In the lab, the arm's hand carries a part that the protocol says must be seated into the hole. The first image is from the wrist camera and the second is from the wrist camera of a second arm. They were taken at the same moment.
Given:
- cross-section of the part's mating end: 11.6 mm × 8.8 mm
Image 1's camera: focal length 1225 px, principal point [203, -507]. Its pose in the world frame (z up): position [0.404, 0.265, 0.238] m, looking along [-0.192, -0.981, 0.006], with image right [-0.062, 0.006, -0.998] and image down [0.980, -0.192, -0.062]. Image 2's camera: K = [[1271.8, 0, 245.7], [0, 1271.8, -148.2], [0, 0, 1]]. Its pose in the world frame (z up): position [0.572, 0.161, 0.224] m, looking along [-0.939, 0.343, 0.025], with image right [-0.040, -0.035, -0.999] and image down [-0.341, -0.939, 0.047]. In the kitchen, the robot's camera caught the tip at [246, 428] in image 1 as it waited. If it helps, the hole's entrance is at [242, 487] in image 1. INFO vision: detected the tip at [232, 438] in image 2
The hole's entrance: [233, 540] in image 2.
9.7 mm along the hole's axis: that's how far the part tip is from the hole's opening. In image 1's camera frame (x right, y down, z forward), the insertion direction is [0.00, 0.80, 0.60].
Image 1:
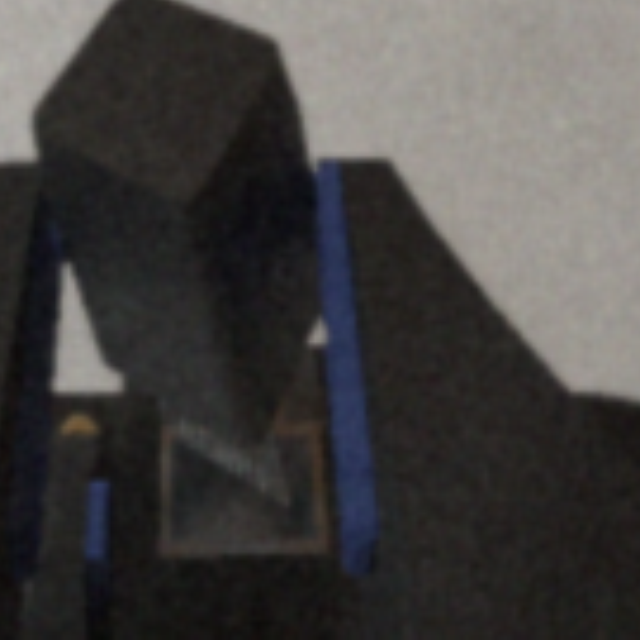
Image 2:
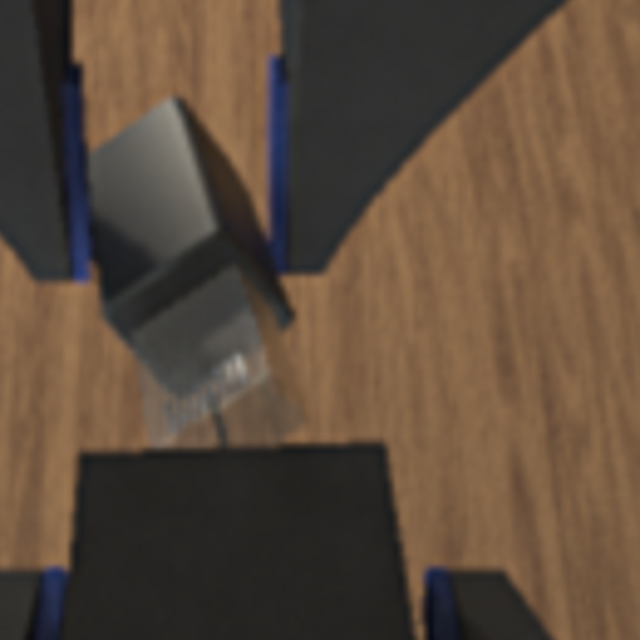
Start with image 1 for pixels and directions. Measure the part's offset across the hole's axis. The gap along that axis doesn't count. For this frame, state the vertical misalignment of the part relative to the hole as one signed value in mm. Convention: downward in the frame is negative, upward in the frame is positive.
+1.4 mm
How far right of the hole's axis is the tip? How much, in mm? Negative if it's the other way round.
0.2
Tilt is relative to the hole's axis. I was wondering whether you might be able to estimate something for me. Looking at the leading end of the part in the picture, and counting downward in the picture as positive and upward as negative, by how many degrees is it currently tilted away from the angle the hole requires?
+10°
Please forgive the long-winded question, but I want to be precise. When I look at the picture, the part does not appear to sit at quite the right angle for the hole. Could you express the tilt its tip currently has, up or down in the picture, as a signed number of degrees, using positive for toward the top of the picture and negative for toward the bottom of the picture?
-10°
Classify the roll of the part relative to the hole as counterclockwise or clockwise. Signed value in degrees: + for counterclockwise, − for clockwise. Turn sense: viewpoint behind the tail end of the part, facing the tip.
-31
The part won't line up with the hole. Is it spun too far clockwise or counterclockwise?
It's spun 31° too far clockwise.
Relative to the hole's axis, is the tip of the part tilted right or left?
right
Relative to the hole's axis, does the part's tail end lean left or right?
left
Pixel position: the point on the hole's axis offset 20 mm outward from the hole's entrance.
[248, 404]
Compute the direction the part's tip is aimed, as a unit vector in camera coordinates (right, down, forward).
[0.16, 0.88, 0.45]
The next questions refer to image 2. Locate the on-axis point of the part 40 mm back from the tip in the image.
[163, 174]
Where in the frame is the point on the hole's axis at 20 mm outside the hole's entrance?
[226, 324]
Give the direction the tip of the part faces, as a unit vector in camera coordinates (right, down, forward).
[0.20, 0.30, -0.93]
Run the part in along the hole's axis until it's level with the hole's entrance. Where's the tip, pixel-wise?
[236, 552]
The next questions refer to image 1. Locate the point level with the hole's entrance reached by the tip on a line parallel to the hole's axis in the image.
[244, 466]
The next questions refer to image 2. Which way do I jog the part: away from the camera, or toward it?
toward
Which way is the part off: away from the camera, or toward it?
away
